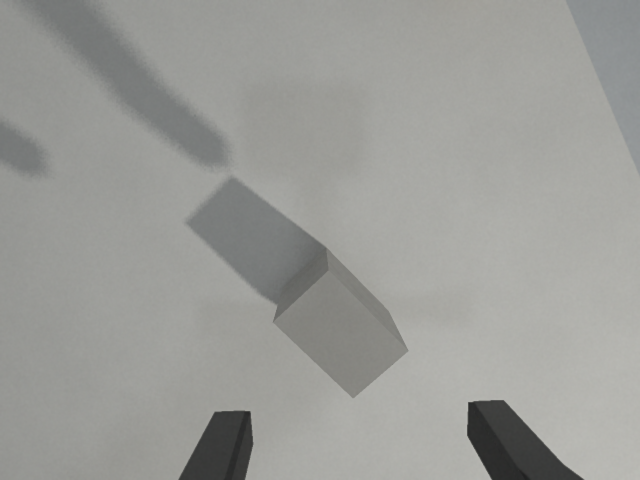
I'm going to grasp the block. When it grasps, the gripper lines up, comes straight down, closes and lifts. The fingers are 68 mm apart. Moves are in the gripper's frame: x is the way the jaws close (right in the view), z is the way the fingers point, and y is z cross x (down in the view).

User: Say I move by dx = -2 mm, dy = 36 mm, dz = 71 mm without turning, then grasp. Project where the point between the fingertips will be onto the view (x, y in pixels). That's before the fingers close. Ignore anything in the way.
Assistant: [342, 393]

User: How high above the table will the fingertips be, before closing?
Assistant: 30 mm

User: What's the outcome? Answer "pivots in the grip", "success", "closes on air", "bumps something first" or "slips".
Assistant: closes on air
